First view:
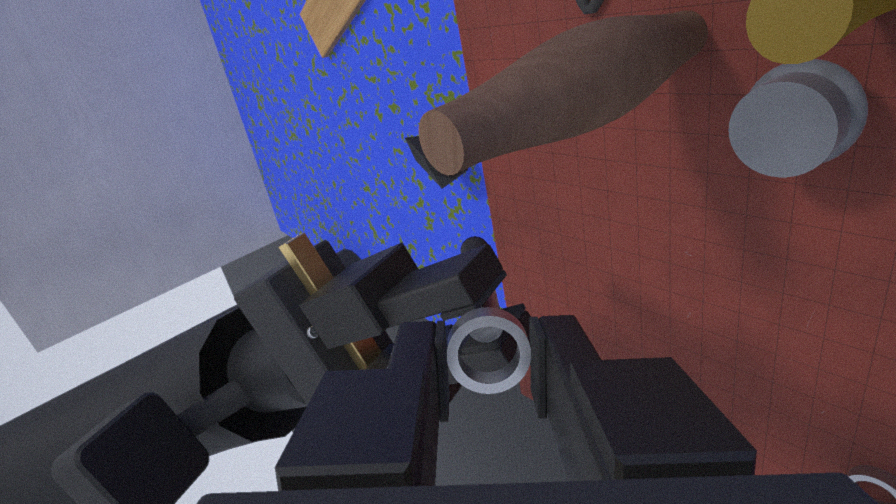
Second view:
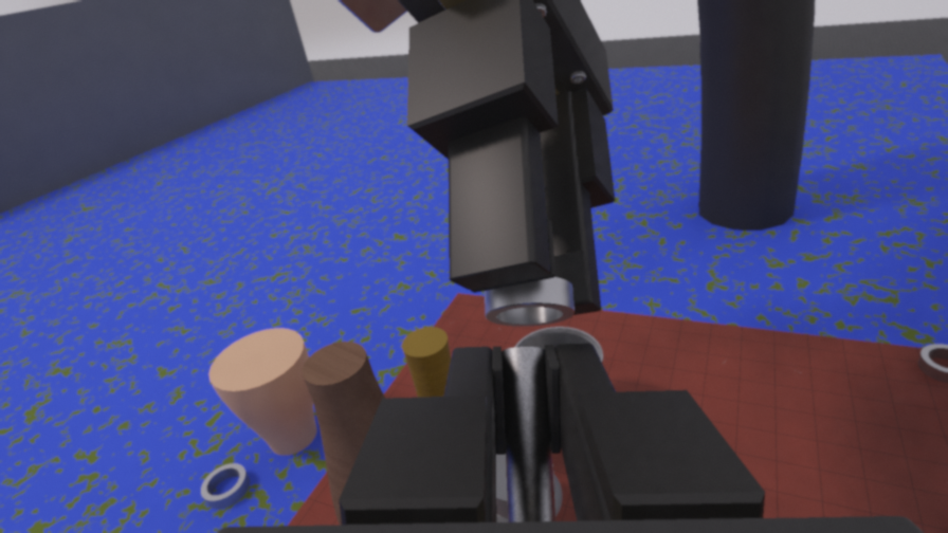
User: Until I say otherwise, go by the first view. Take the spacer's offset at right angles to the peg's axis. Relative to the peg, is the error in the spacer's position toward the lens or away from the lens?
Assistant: Away from the lens

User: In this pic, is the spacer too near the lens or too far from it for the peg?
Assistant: Too far

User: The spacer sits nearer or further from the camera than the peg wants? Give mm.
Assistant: Further, 2.5 mm.
